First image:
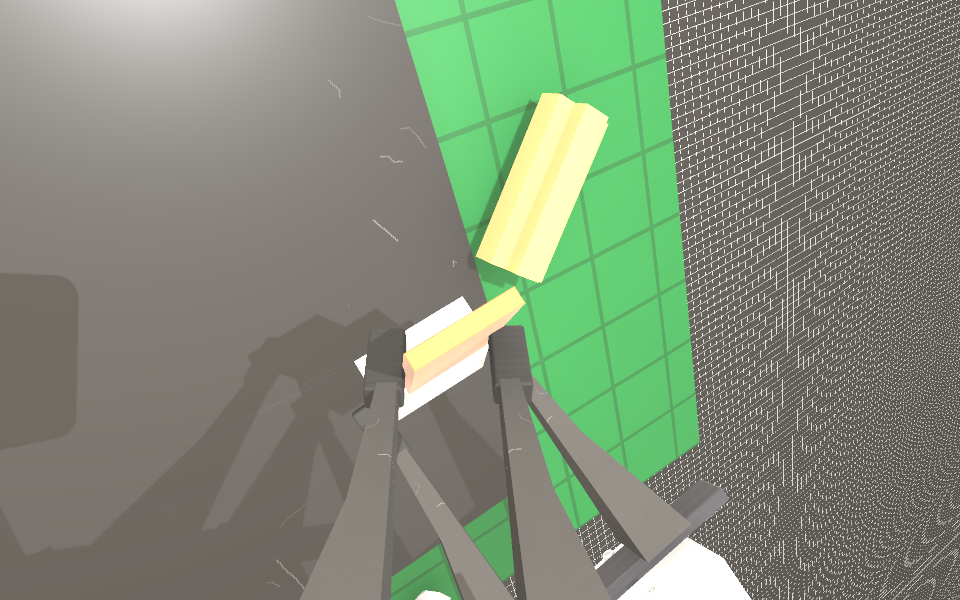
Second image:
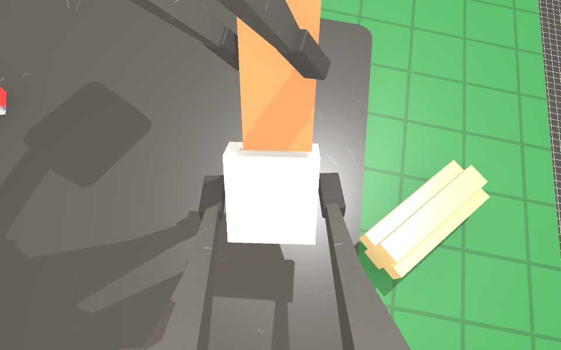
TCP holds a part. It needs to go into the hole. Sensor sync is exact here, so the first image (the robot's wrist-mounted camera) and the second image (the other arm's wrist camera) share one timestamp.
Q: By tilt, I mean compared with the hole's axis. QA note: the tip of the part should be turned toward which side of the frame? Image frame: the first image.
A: Right

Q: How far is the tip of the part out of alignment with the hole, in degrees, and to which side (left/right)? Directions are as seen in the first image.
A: 3.9 degrees, left

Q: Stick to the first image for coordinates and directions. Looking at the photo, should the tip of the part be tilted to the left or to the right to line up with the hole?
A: To the right.

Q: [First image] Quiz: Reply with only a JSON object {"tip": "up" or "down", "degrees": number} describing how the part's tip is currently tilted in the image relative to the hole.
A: {"tip": "up", "degrees": 5.5}

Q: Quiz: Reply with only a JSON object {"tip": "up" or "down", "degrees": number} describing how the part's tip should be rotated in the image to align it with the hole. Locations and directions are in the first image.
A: {"tip": "down", "degrees": 5.5}

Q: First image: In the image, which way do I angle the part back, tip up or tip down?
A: Tip down

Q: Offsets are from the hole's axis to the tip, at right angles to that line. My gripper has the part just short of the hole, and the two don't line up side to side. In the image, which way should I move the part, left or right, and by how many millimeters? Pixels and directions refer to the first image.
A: Left, 7 mm

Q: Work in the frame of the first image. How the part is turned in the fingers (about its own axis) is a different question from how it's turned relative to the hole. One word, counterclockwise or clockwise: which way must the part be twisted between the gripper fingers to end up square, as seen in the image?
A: clockwise

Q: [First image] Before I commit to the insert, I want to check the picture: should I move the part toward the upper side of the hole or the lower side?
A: Move it toward the upper side in the picture.

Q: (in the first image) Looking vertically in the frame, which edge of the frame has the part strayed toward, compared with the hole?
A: The bottom edge

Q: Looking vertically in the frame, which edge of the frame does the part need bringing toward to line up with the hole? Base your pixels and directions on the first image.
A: The top edge
